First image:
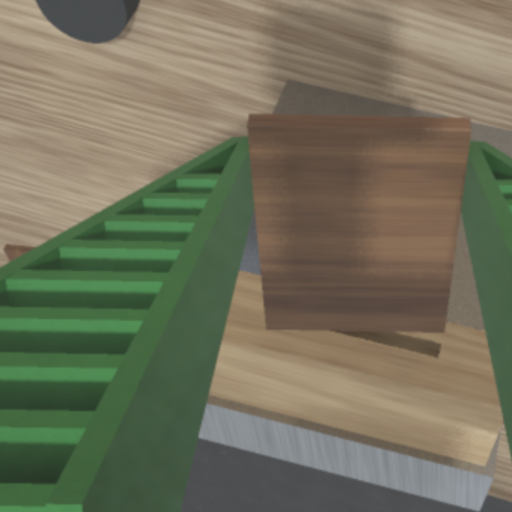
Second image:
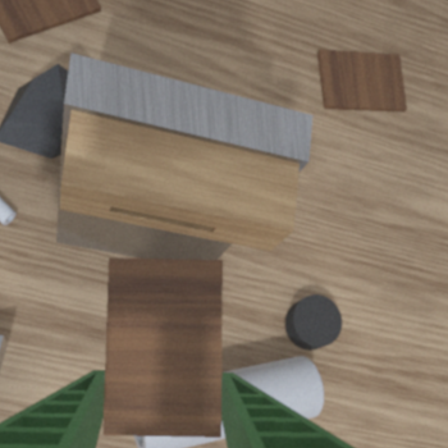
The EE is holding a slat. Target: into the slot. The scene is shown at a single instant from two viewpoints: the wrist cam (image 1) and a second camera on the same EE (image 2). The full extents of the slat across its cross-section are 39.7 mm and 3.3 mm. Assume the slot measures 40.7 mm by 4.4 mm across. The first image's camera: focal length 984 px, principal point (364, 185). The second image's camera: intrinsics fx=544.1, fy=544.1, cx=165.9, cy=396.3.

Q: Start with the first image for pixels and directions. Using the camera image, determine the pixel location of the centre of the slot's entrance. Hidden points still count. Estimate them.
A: (360, 330)
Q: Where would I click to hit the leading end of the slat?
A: (355, 325)
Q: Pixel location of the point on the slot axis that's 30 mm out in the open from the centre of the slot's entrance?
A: (373, 253)
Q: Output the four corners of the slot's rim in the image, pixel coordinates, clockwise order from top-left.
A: (283, 303), (441, 343), (438, 357), (278, 317)
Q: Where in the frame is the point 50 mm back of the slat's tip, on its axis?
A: (358, 167)
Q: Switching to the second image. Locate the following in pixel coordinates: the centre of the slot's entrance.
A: (163, 219)
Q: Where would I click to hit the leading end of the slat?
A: (165, 260)
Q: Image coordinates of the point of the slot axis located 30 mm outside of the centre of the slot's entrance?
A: (154, 296)
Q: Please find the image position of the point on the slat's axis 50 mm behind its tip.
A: (162, 401)
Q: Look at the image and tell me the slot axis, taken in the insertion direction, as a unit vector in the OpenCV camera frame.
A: [0.11, -0.99, 0.11]
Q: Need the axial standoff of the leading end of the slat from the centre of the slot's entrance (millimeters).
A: 21 mm
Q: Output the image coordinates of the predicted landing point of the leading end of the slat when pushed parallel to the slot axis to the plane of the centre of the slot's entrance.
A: (171, 204)
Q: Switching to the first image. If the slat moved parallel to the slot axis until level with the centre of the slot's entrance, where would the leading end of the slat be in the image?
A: (346, 376)
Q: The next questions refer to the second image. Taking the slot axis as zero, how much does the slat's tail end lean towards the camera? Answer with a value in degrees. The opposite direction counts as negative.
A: 0
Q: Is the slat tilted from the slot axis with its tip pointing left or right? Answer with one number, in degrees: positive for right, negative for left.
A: -5
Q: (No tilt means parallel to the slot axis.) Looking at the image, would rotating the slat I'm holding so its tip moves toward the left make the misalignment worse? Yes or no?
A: Yes
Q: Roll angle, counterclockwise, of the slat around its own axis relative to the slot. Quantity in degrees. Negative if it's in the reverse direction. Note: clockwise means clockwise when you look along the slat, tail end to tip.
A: 12
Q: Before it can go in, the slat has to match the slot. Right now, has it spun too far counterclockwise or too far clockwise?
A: counterclockwise
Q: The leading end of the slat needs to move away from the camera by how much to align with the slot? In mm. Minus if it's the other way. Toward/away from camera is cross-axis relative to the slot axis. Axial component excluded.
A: 14
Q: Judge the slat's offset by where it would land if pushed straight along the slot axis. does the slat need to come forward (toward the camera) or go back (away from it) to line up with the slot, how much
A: back, 14 mm
